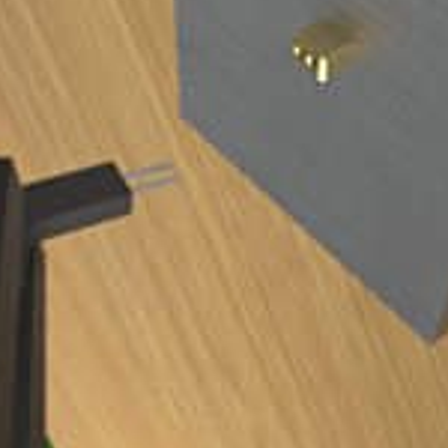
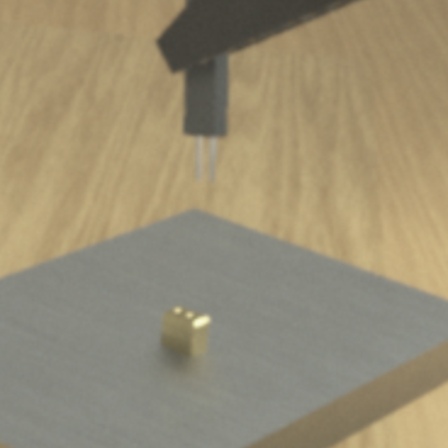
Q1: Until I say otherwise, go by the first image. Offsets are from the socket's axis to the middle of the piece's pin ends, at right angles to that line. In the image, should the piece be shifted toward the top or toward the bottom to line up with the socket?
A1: Toward the top
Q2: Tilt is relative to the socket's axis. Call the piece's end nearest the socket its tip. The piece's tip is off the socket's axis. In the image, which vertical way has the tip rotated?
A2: Down
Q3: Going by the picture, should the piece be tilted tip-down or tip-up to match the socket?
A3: tip-up
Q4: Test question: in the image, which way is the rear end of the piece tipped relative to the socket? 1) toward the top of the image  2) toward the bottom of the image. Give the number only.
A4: 1
